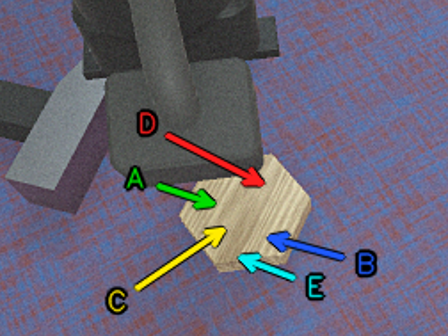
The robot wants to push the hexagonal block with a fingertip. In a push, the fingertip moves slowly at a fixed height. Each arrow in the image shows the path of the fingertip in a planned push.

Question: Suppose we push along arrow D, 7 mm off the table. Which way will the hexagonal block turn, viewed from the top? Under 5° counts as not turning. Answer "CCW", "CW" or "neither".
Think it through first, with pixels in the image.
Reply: The push goes from (168, 135) to (260, 182).
In the image, it goes mostly right.
The center of mass is at (246, 211).
The push's line passes above the center of mass.
Pushing right, above the center of mass, turns it clockwise.
Answer: CW
